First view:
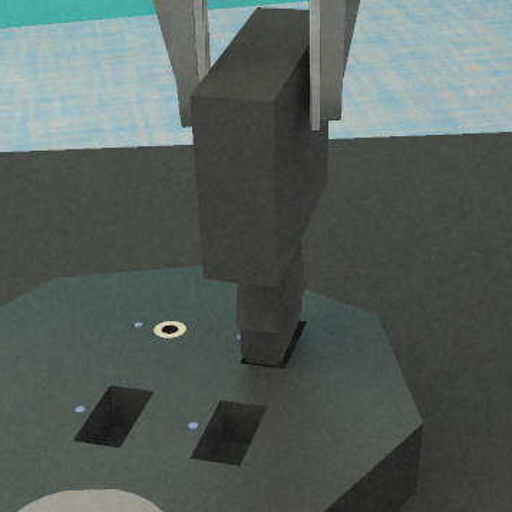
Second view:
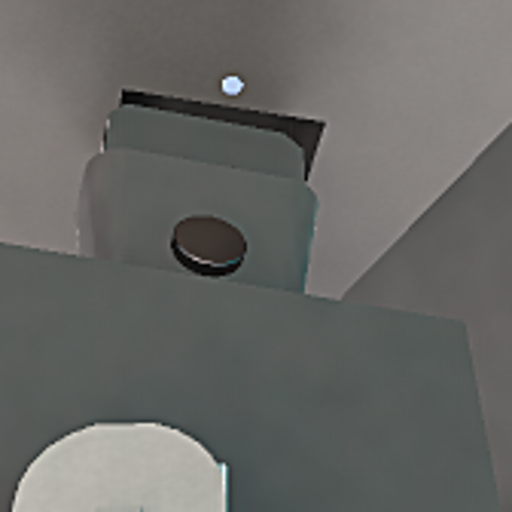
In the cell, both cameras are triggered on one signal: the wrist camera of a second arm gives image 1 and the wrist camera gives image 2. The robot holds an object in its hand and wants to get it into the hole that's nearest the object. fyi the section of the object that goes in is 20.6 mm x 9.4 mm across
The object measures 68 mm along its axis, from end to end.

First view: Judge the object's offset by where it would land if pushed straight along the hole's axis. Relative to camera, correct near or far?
Far

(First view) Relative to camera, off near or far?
Near

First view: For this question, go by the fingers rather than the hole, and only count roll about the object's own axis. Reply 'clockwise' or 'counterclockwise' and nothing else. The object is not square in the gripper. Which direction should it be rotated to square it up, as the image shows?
counterclockwise

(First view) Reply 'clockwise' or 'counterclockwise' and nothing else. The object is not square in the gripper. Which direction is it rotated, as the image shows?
clockwise

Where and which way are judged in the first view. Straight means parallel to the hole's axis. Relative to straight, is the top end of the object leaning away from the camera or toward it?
It leans 3 degrees toward the camera.

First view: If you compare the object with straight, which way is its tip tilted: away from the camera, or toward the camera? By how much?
Away from the camera, 3 degrees

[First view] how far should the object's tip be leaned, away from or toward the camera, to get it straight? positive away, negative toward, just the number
-3°
